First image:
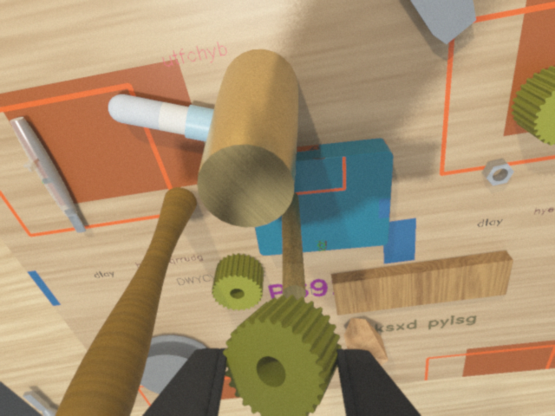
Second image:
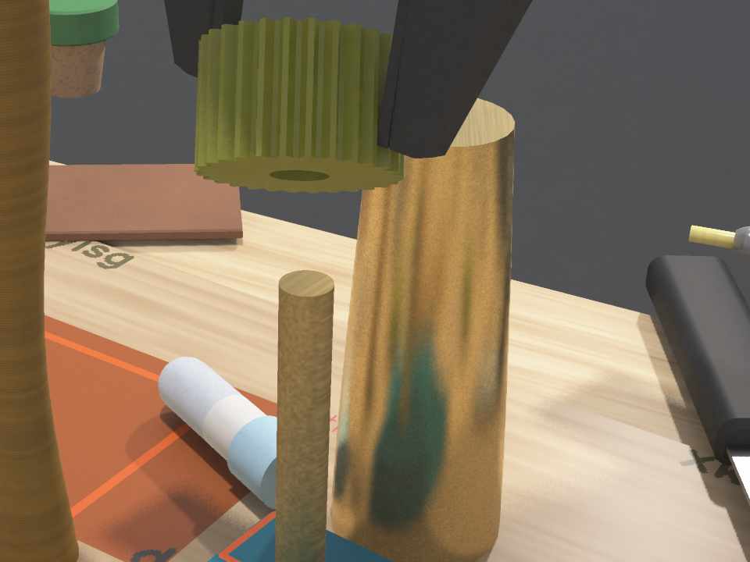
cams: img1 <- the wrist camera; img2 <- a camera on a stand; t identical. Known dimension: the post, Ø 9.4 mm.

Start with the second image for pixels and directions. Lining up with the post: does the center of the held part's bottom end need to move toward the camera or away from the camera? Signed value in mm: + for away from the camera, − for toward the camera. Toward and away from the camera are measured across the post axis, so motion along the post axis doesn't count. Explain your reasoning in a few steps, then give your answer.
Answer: The second image: leading end at (299, 175), post at (306, 283)
The first image: leading end at (294, 340), post at (294, 293)
Let g be the gap along the axis, d the offset away from the second image's camera, and s the offset to the right in the second image
s ≈ -1.6 mm
In the second image it looks 17.3 mm out along the axis: 0.88 g + 0.48 d = 17.3
In the first image it looks 16.2 mm out along the axis: 0.73 g - 0.52 d - 0.44 s = 16.2
Solving: g = 20.3 mm, d = -1.2 mm
Answer: 1.2
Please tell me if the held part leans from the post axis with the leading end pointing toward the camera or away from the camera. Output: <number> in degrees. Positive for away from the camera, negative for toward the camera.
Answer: -34
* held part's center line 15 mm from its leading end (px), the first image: (278, 361)
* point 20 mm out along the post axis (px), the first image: (296, 336)
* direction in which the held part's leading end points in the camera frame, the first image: [0.39, -0.12, 0.91]
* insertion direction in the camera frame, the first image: [0.01, -0.56, 0.83]
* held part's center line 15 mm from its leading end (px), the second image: (302, 84)
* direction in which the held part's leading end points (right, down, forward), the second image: [-0.02, 0.99, -0.11]
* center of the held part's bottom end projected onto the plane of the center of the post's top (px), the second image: (297, 286)
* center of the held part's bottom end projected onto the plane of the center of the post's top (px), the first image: (293, 297)
